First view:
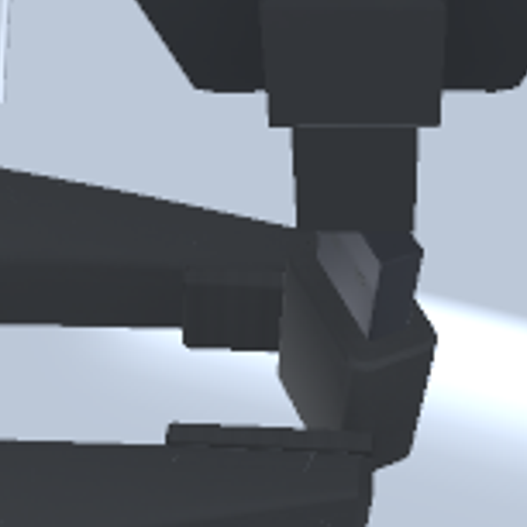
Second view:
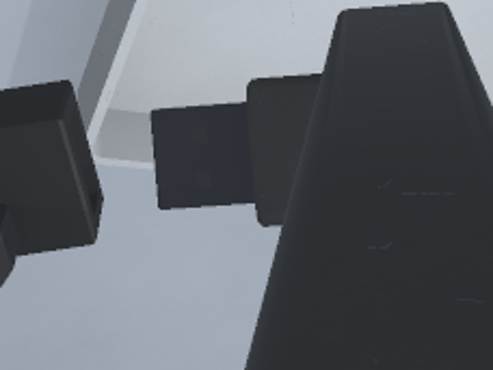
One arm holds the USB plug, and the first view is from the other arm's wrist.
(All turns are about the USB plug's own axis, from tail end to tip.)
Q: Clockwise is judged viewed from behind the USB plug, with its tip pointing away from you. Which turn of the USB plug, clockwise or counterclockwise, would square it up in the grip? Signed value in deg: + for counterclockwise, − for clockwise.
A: 27
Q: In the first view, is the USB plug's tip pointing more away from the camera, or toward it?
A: toward
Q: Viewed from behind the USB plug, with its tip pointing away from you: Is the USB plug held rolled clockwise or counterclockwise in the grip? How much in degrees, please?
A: clockwise, 27 deg
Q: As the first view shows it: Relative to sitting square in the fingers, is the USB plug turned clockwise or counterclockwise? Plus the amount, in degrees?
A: counterclockwise, 27 deg
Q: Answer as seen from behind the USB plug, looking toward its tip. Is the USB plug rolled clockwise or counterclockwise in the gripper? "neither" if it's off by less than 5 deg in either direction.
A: clockwise
